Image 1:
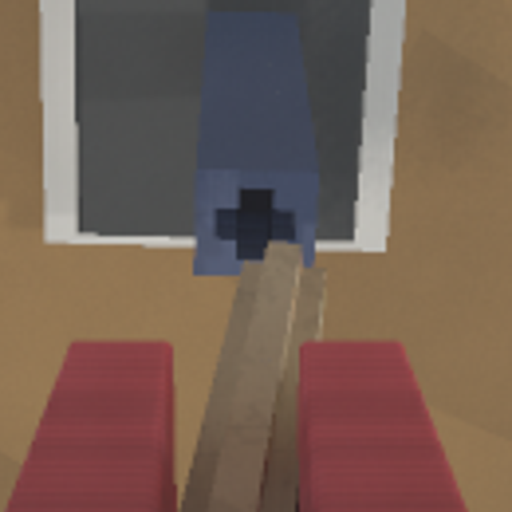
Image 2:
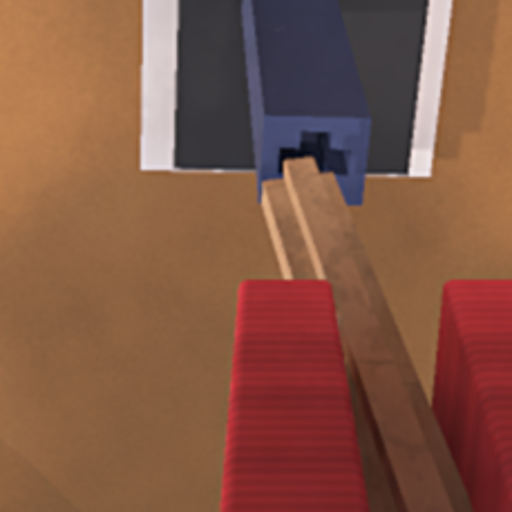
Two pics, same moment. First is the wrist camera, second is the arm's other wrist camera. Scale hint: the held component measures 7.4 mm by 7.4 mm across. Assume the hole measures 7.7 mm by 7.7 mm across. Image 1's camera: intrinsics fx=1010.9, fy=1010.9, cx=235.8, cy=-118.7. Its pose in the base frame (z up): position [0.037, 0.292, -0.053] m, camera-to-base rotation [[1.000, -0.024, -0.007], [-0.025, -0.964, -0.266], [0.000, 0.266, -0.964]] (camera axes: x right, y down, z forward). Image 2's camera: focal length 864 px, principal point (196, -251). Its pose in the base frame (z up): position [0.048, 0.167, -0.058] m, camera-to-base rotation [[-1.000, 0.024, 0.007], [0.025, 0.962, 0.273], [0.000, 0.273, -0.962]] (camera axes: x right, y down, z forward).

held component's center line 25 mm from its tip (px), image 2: (387, 440)
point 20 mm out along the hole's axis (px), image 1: (260, 382)
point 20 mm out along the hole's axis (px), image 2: (344, 330)
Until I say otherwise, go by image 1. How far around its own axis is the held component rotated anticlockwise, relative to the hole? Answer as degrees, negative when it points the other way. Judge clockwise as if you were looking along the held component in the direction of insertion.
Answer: 2
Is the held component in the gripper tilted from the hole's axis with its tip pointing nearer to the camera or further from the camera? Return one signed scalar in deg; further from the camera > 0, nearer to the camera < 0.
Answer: 1
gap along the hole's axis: 5 mm
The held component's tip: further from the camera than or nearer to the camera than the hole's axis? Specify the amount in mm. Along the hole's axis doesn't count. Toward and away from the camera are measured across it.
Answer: further, 2 mm
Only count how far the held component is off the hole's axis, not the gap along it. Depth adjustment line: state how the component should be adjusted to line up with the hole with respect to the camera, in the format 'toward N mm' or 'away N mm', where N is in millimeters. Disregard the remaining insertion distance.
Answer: toward 2 mm
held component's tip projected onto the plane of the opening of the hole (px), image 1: (282, 240)
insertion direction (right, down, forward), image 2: [0.00, -0.27, 0.96]
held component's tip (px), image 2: (296, 185)
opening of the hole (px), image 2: (314, 161)
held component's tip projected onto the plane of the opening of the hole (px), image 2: (290, 148)
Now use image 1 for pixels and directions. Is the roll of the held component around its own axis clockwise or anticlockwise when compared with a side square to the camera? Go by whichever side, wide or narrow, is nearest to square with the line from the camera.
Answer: anticlockwise
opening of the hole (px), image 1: (255, 224)
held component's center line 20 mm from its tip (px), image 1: (251, 451)
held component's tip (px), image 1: (285, 276)
